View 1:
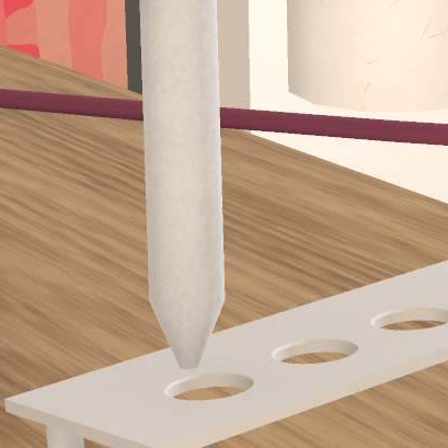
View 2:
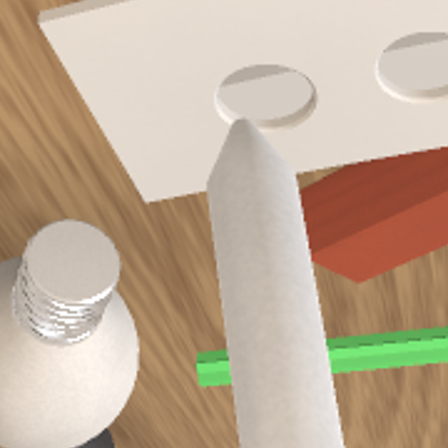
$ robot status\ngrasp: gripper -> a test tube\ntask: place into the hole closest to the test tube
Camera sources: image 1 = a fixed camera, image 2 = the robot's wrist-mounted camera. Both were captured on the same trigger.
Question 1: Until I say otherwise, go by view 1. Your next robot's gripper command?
Swing the test tube's rear end 5° left and 4° closer to the camera, pivoting on its tip. Shift the test tube 2 mm right and 2 mm farther from the camera. Then slide it straight in.
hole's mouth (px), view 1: x=208, y=386
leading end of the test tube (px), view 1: x=189, y=367
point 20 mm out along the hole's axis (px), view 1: x=192, y=241
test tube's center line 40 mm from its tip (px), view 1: x=179, y=66
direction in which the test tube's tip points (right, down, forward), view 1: [0.04, 1.00, 0.09]
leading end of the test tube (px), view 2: x=242, y=126
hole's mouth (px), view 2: x=265, y=99
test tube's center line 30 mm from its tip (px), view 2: x=275, y=338
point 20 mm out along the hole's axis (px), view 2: x=269, y=237
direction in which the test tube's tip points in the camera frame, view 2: [-0.10, -0.86, 0.49]
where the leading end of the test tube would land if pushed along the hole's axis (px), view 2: x=241, y=104
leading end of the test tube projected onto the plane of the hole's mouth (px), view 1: x=191, y=391
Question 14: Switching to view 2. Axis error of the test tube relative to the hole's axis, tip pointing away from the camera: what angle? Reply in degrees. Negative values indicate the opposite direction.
2
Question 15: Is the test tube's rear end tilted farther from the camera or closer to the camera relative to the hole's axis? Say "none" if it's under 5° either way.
none
